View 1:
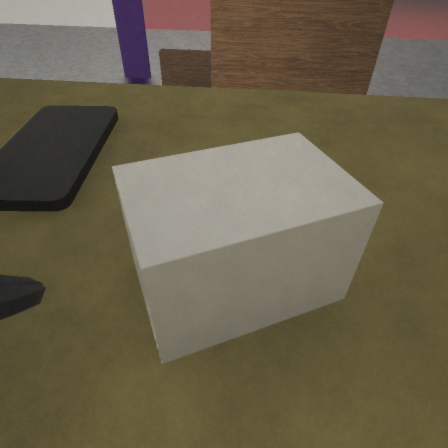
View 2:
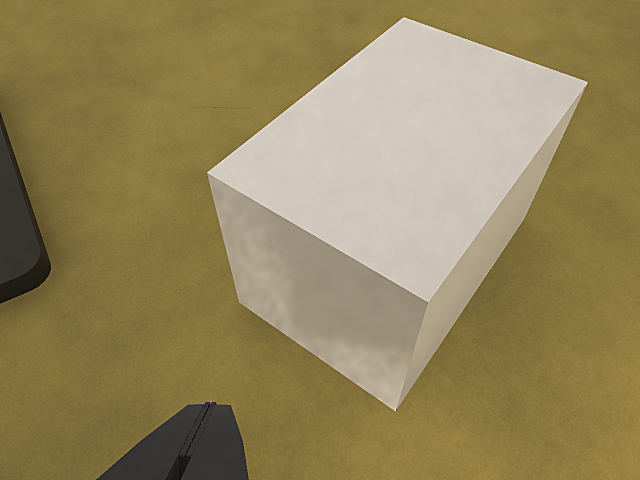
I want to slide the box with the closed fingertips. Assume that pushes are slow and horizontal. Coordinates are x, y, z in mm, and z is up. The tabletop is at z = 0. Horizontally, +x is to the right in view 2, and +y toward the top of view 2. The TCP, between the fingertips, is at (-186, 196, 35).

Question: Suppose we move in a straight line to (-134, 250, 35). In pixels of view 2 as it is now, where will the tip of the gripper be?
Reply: (398, 243)

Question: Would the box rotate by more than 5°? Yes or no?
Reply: Yes

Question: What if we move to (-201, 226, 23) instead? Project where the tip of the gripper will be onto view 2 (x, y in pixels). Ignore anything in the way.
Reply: (183, 331)

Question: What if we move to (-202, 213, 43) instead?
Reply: (152, 337)
